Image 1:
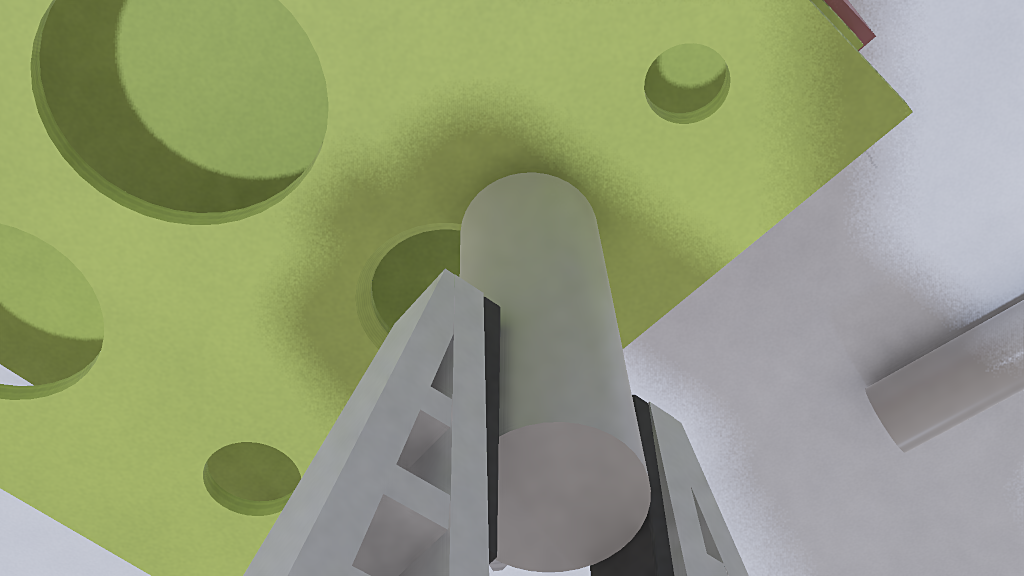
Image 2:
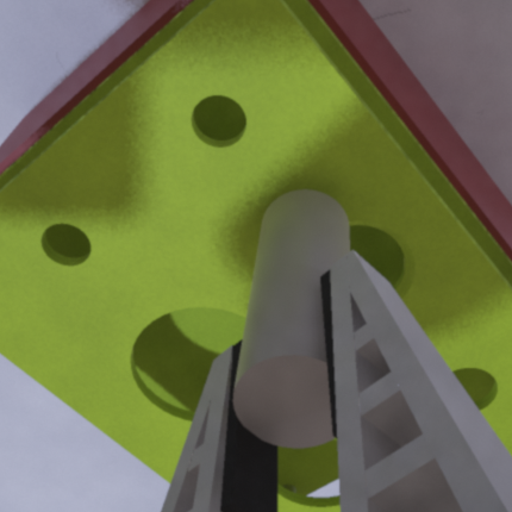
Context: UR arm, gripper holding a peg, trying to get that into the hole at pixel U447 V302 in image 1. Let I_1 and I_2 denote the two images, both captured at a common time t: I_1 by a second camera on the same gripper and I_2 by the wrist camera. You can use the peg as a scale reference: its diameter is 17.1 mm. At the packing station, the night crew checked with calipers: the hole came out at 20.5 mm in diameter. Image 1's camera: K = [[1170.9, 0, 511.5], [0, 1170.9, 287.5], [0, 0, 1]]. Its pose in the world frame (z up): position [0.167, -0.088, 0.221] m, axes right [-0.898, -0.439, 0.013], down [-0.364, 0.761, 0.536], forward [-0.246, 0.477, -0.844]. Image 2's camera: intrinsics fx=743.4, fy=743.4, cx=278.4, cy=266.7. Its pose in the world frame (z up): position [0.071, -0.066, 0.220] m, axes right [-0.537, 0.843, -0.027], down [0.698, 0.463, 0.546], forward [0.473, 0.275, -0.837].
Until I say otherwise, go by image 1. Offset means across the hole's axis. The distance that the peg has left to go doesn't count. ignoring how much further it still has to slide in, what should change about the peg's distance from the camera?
make it farther
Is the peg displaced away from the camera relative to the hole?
No
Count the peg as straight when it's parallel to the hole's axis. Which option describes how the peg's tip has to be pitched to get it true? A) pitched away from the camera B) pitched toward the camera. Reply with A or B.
B
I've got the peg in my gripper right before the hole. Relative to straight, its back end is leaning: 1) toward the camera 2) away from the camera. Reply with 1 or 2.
1
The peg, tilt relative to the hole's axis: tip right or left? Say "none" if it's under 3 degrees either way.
none
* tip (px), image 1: (529, 235)
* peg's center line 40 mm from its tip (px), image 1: (547, 431)
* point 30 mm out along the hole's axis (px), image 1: (438, 450)
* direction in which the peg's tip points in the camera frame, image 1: [-0.03, -0.51, 0.86]
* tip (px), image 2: (305, 229)
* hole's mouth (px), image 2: (356, 271)
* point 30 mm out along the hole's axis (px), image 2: (366, 366)
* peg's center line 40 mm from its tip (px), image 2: (297, 358)
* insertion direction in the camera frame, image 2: [0.03, -0.55, 0.84]
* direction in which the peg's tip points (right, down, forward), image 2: [0.06, -0.53, 0.85]
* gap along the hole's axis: 3 mm
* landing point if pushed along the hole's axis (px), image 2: (305, 220)
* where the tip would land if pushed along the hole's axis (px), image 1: (528, 222)
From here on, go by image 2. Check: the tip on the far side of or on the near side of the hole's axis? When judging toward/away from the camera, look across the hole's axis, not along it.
near side
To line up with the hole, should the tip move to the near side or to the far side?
far side
